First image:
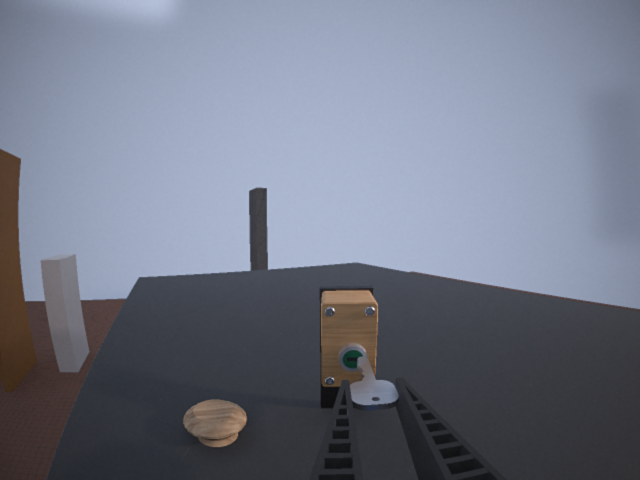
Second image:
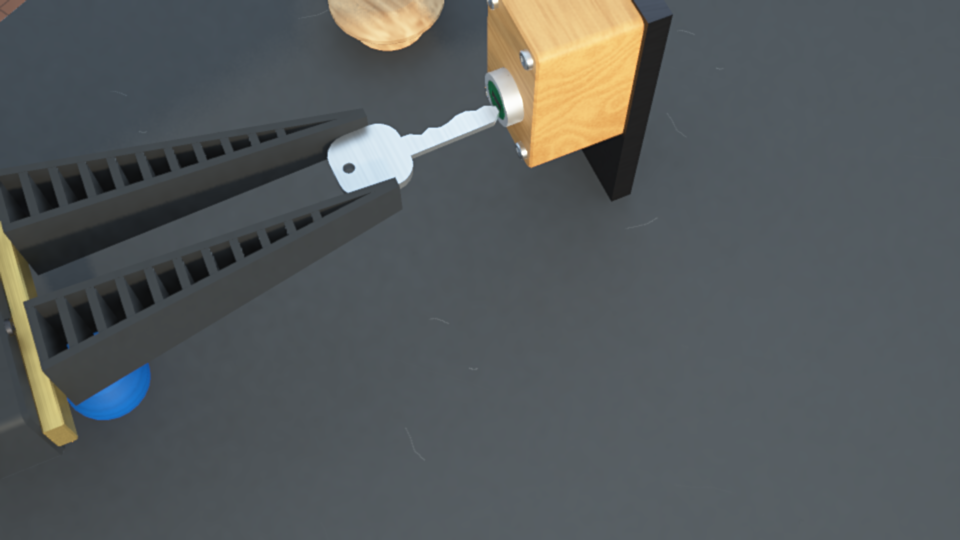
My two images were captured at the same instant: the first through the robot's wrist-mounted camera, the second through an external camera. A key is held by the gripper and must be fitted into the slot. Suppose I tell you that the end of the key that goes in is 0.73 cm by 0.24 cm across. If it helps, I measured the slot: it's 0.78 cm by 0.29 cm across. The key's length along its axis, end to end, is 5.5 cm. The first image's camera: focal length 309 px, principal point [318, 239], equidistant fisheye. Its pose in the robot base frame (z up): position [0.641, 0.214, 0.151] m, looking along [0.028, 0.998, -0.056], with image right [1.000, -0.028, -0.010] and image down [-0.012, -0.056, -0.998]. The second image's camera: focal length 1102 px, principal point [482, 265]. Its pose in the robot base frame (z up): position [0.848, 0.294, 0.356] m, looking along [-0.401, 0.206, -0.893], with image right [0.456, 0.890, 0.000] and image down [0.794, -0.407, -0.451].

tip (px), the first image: [361, 358]
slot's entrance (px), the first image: [353, 359]
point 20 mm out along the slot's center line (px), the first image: [355, 373]
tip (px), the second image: [497, 111]
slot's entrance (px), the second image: [496, 100]
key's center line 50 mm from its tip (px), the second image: [351, 170]
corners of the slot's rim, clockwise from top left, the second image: [491, 88], [501, 106], [501, 112], [491, 93]
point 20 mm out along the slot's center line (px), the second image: [438, 121]
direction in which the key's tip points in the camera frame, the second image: [0.90, -0.39, 0.20]
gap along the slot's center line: 1.9 mm
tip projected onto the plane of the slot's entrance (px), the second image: [502, 109]
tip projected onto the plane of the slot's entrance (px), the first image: [361, 357]
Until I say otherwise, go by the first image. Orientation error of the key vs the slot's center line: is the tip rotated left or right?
left
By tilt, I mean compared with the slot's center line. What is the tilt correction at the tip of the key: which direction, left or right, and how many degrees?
Right, 2°
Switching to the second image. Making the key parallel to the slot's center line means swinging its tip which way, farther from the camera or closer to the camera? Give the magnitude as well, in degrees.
closer, 1°
